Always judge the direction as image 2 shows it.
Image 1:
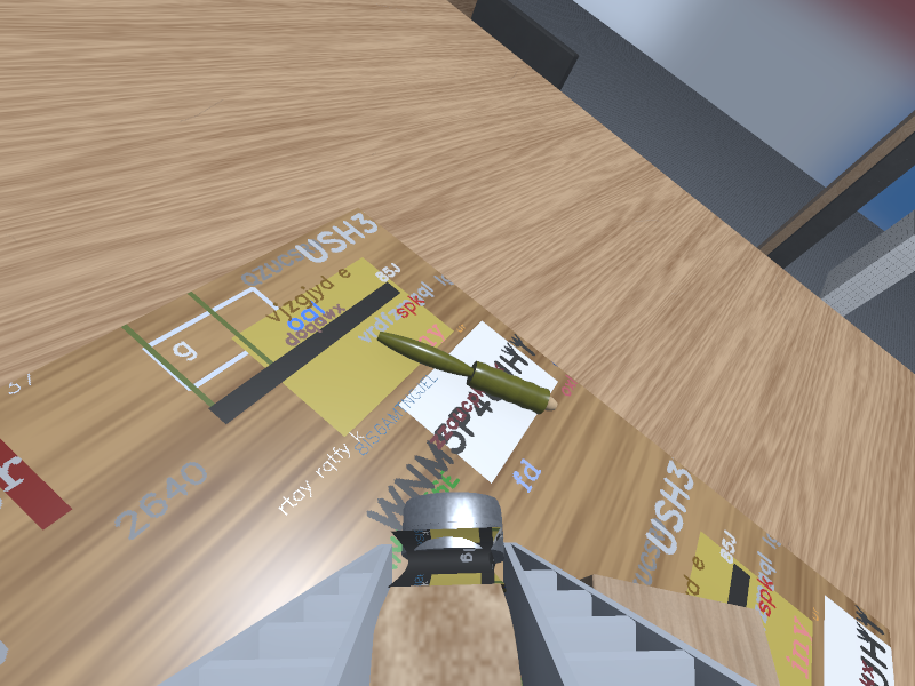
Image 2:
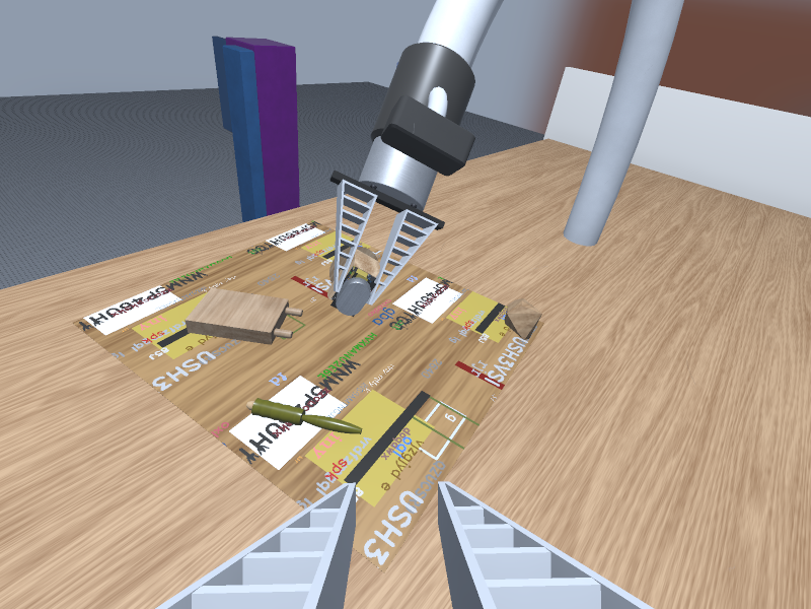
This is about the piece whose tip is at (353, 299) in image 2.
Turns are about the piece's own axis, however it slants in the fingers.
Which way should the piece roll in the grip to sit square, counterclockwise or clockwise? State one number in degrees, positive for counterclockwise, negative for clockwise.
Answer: 7
